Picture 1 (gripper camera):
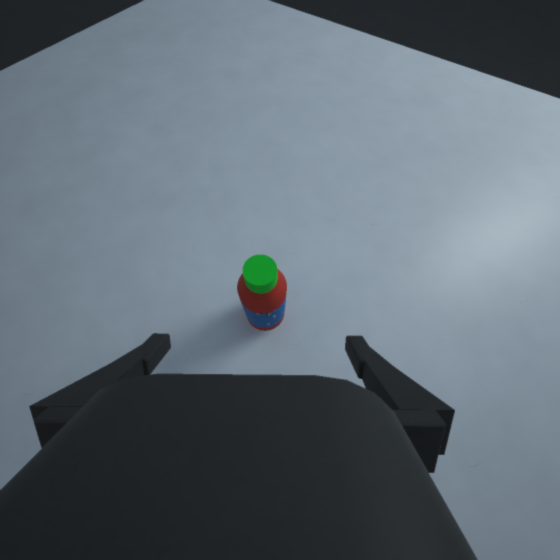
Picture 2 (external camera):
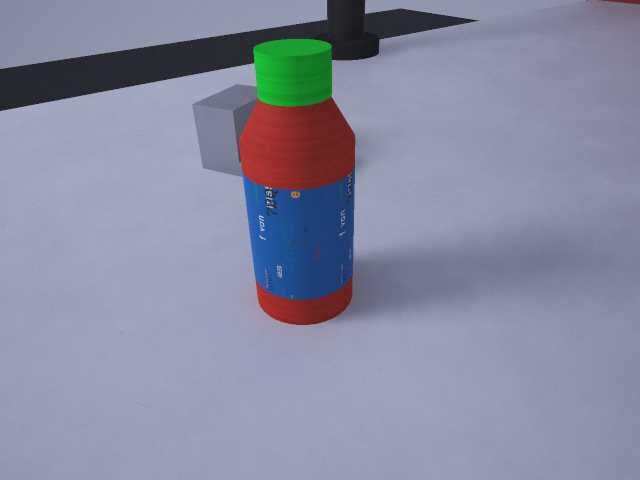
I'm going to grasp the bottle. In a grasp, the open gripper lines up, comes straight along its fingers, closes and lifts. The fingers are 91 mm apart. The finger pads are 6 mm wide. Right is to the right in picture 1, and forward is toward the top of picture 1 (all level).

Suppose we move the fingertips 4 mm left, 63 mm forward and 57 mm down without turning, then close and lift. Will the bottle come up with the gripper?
Yes

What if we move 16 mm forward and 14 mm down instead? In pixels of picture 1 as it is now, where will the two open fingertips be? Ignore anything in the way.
[184, 318] and [336, 320]

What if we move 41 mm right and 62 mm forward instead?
[254, 240] and [400, 242]
